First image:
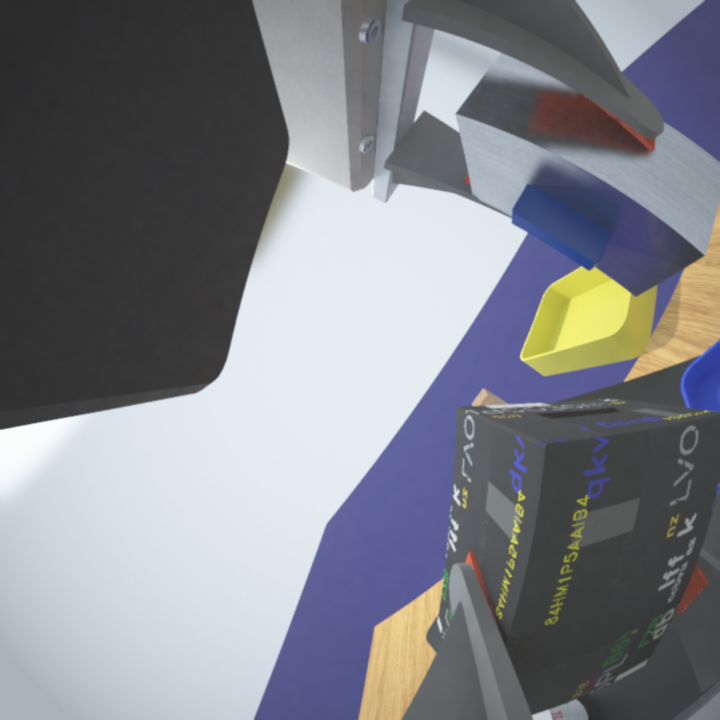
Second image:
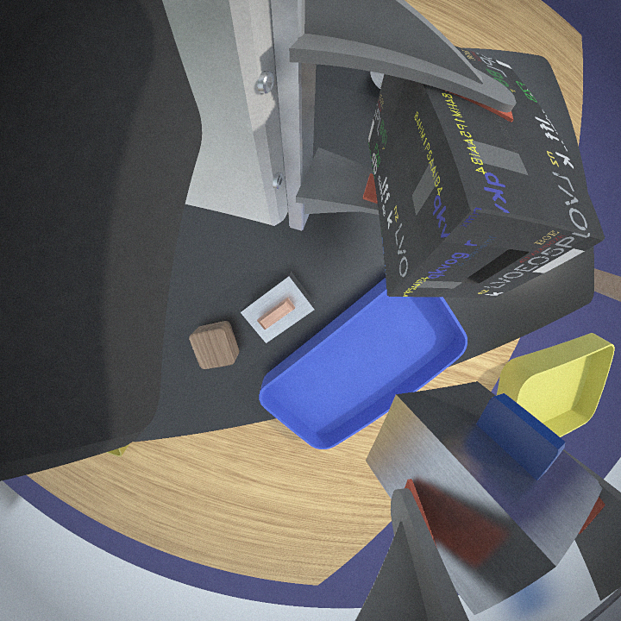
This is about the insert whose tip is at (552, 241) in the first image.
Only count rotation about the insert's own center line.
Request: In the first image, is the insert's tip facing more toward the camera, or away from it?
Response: toward
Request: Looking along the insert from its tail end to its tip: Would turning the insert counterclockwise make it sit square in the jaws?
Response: yes
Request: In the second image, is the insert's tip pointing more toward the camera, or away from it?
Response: toward
